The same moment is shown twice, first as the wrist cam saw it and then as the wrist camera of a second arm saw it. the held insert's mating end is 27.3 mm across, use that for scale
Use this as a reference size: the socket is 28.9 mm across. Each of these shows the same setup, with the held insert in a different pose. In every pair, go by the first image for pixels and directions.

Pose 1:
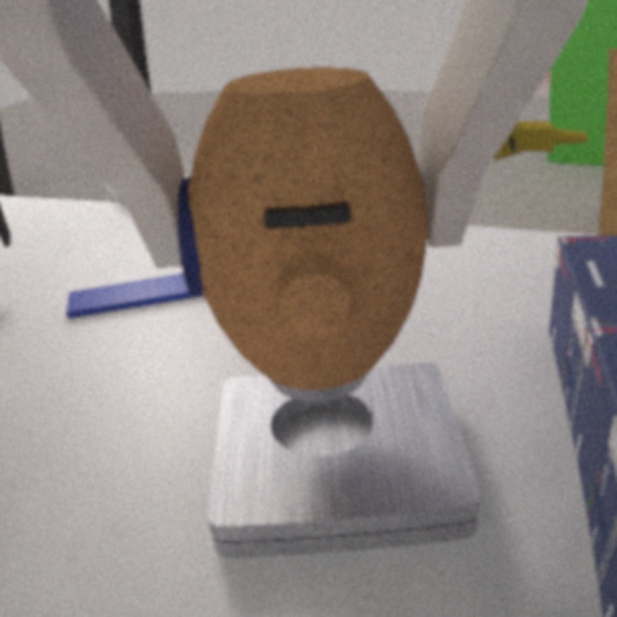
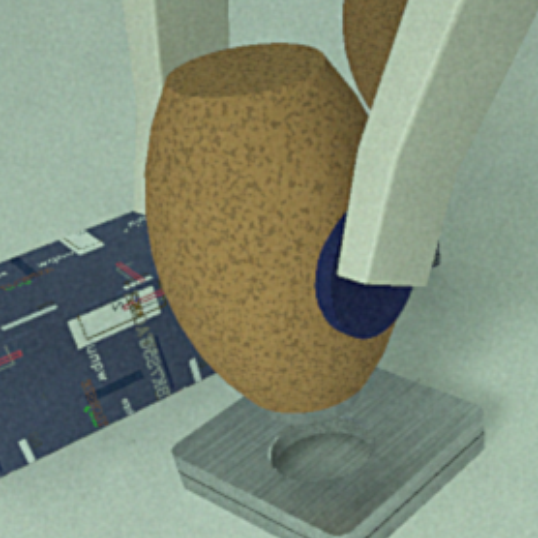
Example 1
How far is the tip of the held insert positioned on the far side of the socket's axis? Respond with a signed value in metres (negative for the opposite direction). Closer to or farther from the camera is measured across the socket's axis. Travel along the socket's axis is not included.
0.000
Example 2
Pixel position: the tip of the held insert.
(318, 373)
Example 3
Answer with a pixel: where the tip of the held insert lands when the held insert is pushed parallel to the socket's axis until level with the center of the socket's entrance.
(322, 421)

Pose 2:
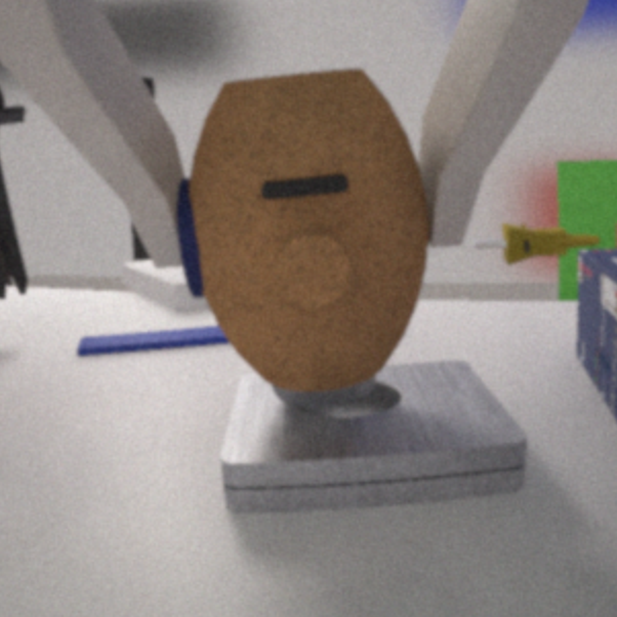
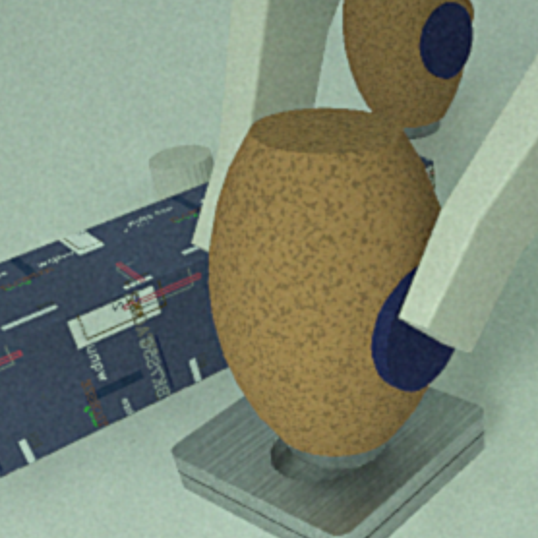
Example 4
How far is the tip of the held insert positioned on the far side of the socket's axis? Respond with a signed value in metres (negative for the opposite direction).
-0.001
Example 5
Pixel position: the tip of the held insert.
(324, 385)
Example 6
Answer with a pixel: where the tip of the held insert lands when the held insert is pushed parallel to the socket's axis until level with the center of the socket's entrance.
(325, 398)

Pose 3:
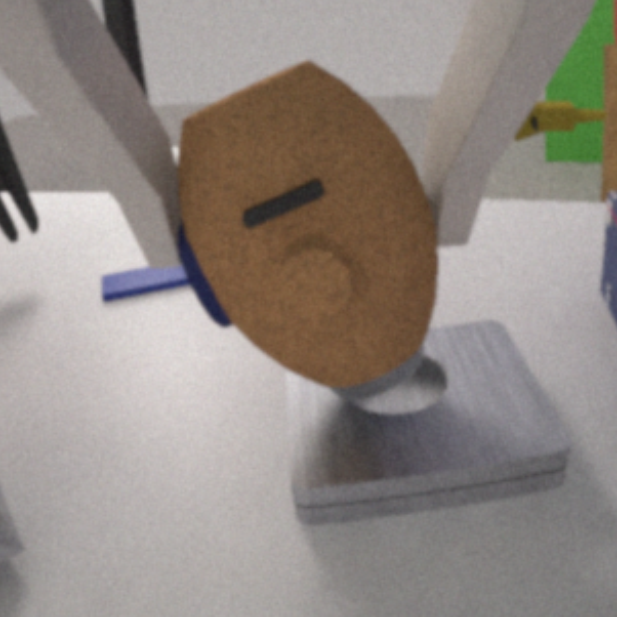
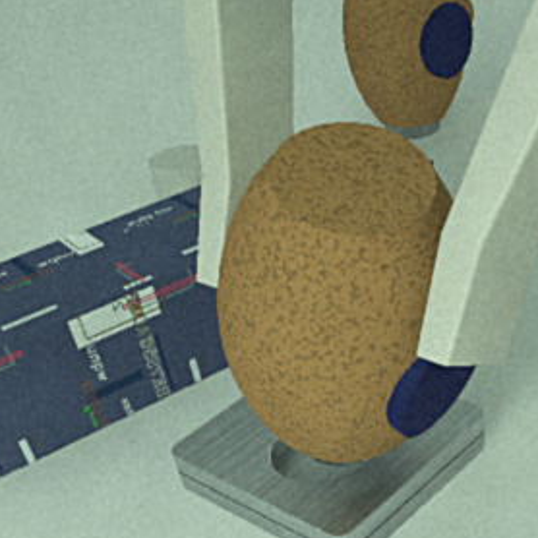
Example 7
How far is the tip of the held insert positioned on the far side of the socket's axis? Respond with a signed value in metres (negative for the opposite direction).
-0.004
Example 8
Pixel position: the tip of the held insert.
(377, 368)
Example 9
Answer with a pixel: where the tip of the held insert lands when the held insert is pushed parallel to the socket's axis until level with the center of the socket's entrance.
(378, 389)

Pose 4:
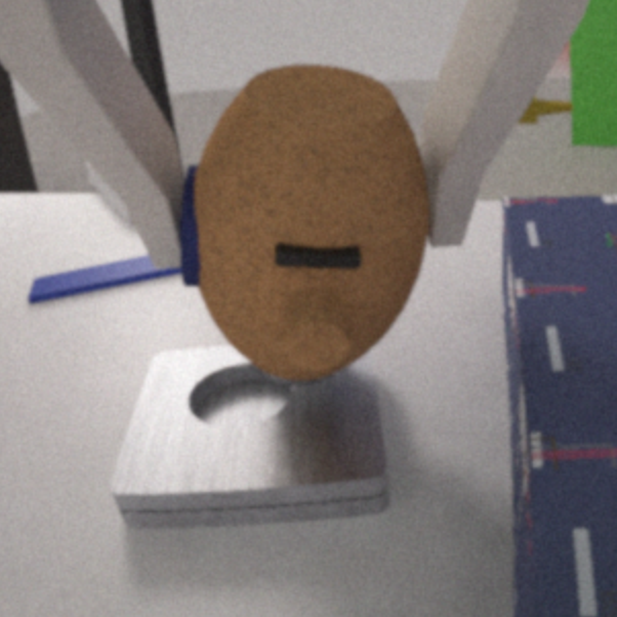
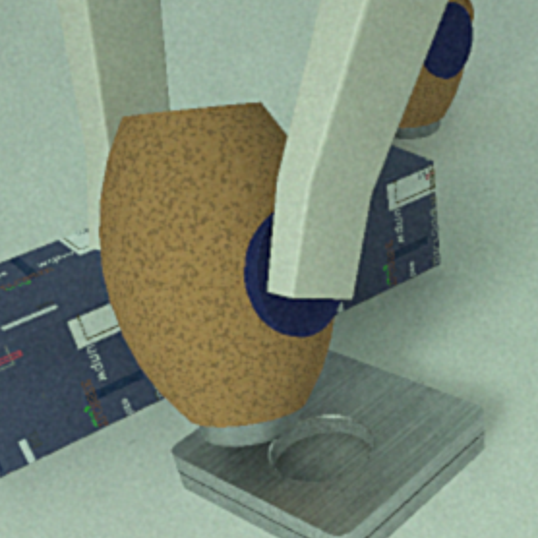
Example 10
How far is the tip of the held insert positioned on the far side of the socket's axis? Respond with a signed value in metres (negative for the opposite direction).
0.007
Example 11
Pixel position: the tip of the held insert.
(296, 351)
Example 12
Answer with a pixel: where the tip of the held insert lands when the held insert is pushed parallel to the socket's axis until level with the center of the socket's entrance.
(298, 367)

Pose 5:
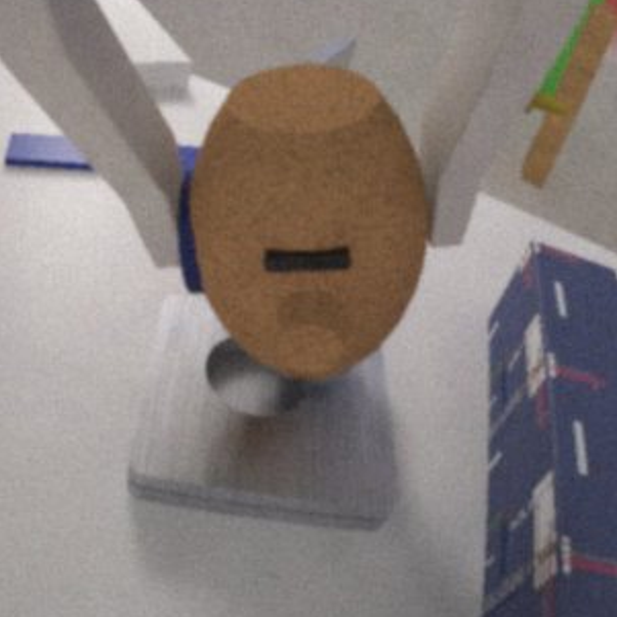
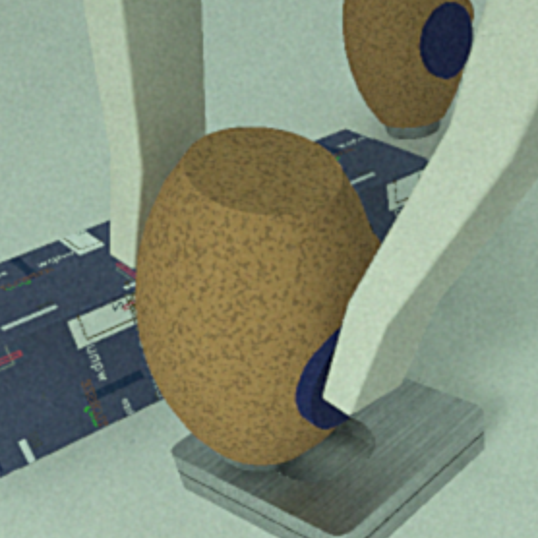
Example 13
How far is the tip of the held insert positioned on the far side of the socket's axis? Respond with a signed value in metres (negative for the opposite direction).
0.012
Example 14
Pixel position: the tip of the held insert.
(313, 349)
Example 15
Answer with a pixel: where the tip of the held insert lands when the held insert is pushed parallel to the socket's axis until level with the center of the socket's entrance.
(309, 357)
